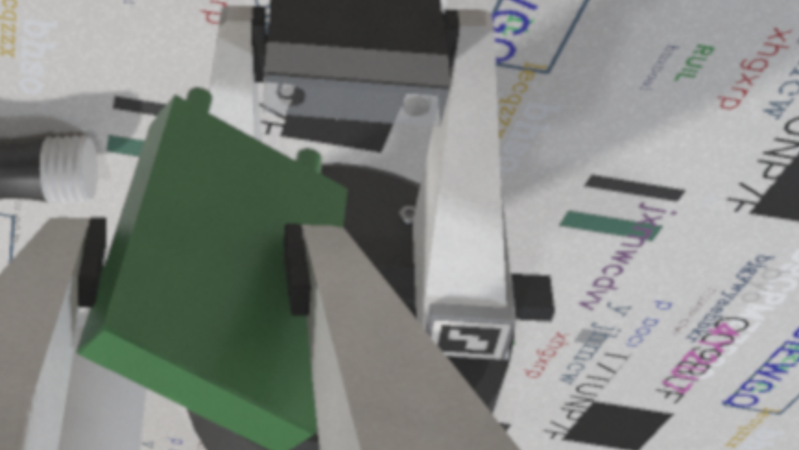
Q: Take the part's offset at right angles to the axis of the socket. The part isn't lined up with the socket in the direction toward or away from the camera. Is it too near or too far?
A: Too near

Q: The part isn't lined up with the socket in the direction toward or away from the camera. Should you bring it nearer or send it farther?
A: Farther

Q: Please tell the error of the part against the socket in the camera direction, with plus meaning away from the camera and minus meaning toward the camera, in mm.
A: -4 mm

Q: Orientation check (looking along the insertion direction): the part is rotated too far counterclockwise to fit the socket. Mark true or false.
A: False

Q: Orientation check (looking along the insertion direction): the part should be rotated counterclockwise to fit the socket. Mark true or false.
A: True

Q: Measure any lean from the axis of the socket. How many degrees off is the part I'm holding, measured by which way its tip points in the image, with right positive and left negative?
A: 6°

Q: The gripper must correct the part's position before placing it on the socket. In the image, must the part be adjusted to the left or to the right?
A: To the right

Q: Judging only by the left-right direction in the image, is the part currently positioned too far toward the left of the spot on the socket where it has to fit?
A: Yes

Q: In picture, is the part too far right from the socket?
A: No

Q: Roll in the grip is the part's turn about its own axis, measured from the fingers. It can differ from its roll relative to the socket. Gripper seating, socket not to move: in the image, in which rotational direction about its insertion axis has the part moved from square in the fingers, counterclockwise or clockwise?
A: Clockwise

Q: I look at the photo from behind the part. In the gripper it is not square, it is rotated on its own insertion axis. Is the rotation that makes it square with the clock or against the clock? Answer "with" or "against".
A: against
